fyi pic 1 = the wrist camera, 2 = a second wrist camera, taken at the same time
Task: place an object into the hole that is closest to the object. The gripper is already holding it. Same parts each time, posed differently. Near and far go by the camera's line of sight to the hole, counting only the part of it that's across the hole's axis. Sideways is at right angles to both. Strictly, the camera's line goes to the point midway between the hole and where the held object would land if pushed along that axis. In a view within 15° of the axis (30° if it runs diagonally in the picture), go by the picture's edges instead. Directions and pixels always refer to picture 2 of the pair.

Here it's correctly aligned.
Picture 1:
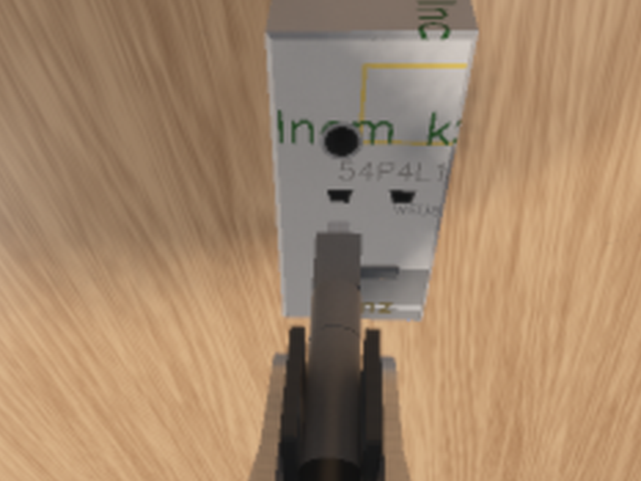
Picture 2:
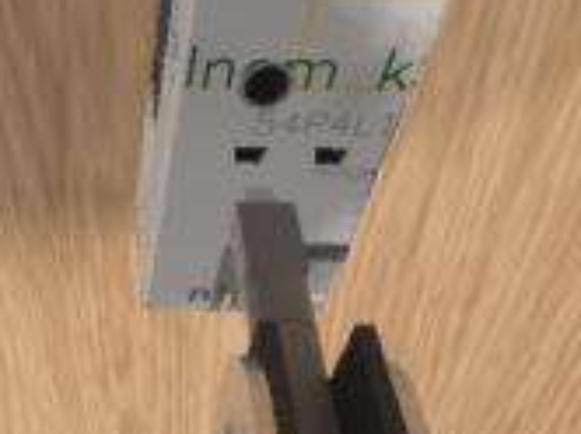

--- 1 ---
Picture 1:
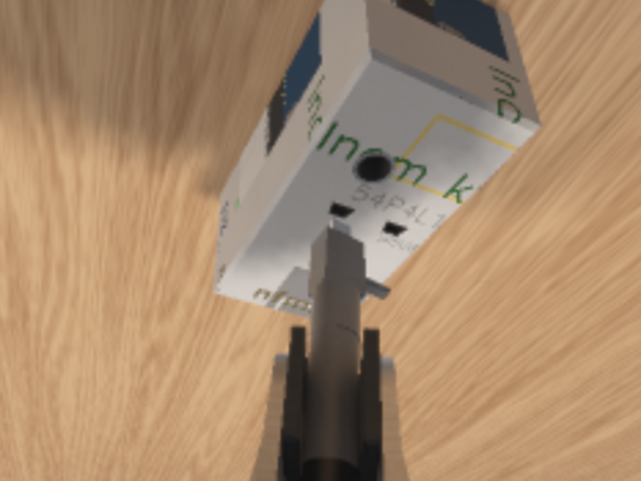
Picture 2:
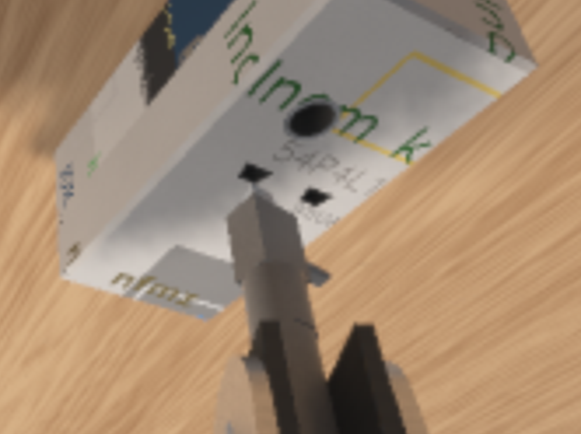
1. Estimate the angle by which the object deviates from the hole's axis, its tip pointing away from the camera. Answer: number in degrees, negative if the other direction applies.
8.9
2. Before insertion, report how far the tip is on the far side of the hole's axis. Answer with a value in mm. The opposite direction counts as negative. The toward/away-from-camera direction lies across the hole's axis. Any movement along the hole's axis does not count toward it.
-1.3
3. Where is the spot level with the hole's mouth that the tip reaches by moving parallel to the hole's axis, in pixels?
(251, 169)
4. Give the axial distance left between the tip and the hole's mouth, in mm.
4.8

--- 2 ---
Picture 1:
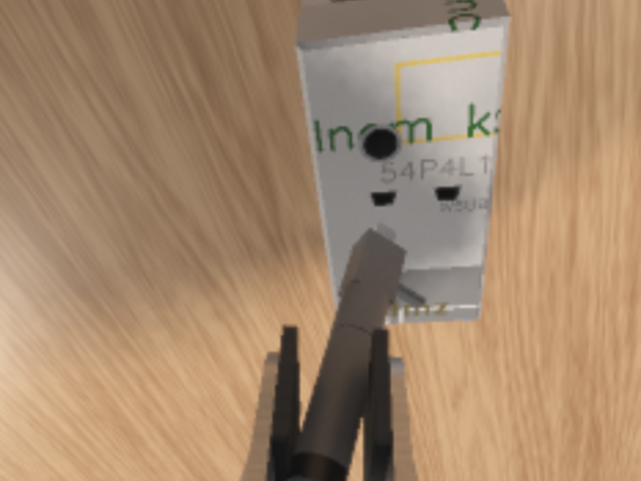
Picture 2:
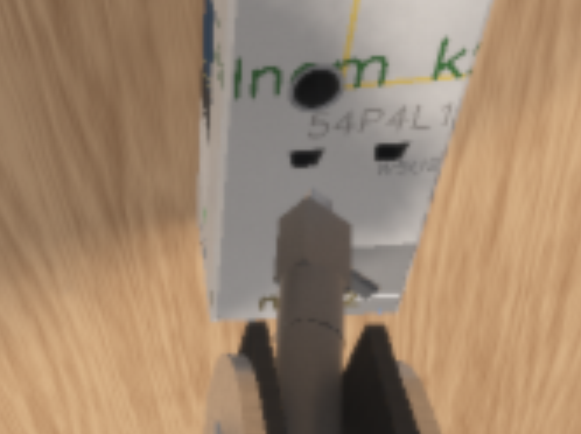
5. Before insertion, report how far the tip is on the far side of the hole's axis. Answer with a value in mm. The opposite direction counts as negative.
0.1
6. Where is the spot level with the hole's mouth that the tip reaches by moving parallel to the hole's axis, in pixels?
(305, 159)
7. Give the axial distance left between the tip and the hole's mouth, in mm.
9.7
